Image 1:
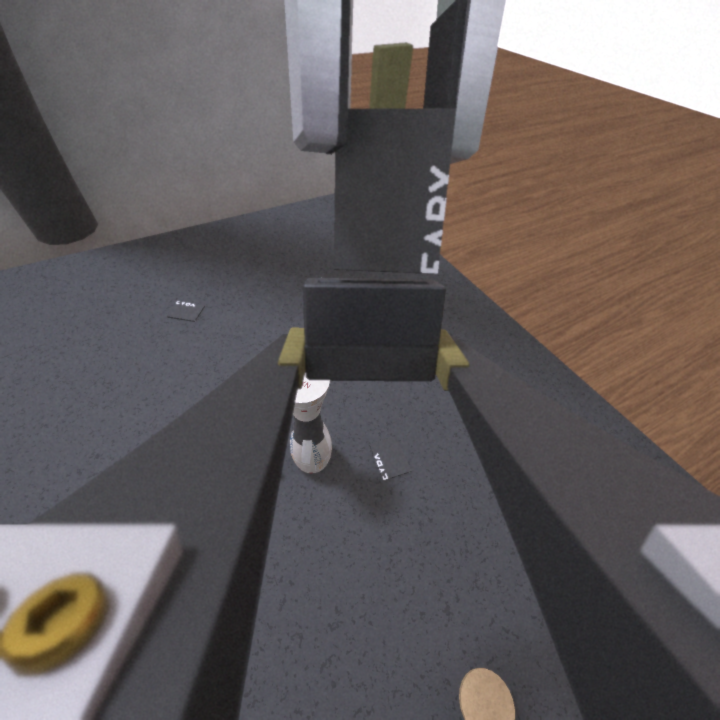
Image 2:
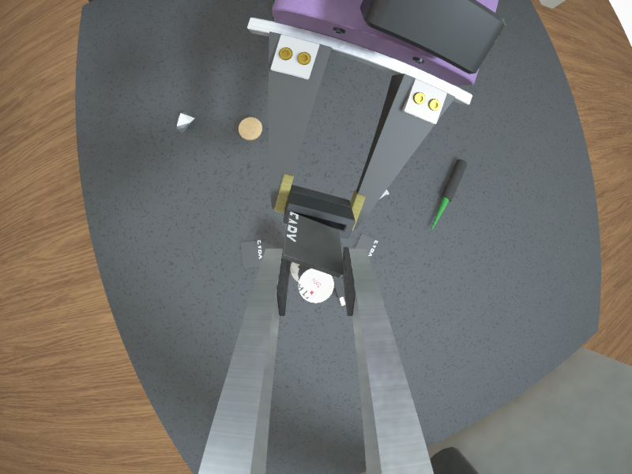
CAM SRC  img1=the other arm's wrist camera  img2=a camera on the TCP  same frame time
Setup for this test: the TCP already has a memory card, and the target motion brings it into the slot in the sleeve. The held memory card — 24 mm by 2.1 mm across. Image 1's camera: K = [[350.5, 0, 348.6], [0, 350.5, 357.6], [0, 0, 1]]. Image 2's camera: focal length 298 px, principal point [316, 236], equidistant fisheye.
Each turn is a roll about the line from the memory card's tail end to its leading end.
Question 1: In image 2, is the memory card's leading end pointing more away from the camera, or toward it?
Away
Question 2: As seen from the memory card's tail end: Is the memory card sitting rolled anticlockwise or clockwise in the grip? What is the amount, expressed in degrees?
Clockwise, 24°
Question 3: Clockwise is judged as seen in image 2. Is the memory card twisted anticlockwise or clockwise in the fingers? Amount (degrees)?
Clockwise, 24°
